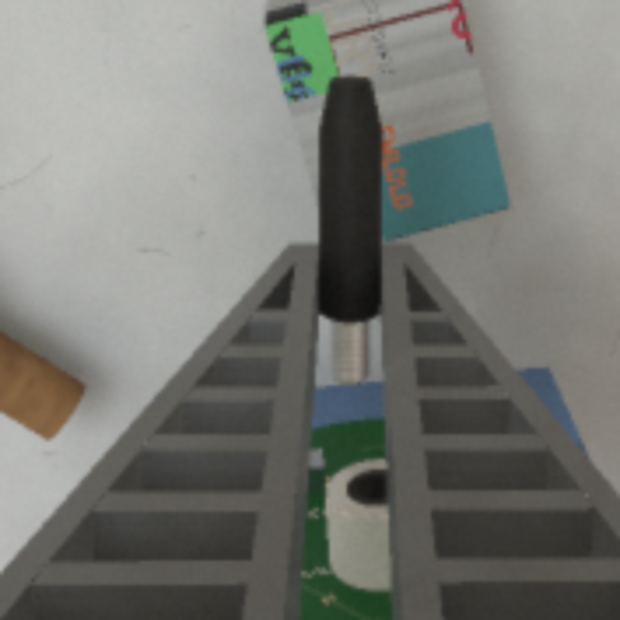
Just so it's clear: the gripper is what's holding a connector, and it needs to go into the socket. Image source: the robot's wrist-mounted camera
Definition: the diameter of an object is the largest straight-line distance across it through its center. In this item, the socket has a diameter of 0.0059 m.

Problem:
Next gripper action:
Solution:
Swing the connector's tail end 3° left, pivoting on its tip. Move the connector 3.0 mm right and 6.6 mm towards the camera. Then slide it straight in.
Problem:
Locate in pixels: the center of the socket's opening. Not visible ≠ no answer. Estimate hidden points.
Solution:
(377, 487)
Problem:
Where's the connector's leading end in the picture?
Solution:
(349, 379)
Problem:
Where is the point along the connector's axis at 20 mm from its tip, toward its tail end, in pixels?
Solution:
(350, 251)
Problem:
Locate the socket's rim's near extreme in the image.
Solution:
(378, 499)
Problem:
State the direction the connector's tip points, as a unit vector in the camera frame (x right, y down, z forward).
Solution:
[-0.02, 0.95, 0.33]
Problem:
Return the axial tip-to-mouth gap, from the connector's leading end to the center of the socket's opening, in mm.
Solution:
14.2
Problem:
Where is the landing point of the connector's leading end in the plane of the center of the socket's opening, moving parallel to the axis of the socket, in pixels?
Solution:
(355, 463)
